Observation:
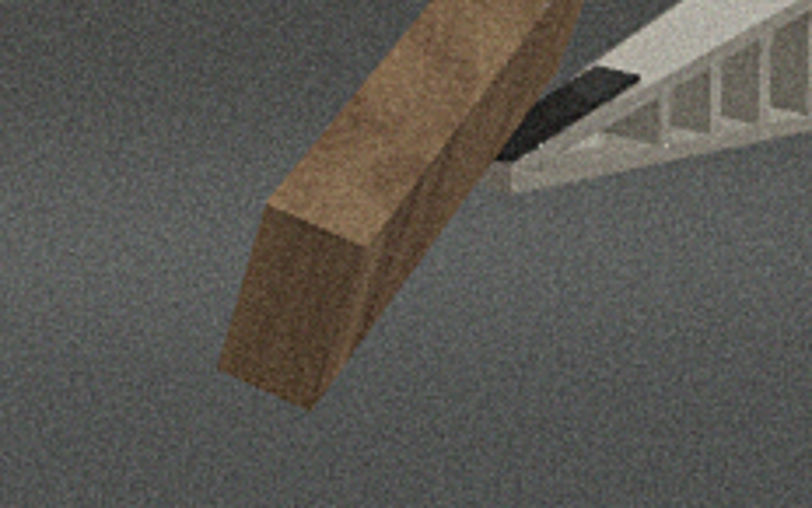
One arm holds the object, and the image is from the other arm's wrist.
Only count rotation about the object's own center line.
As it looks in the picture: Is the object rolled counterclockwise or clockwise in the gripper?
clockwise

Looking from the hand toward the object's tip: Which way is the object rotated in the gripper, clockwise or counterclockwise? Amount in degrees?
counterclockwise, 22°

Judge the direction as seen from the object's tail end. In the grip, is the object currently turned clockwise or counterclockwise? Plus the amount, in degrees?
counterclockwise, 22°

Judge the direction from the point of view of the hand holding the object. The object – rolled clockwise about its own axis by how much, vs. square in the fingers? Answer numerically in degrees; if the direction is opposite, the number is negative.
-22
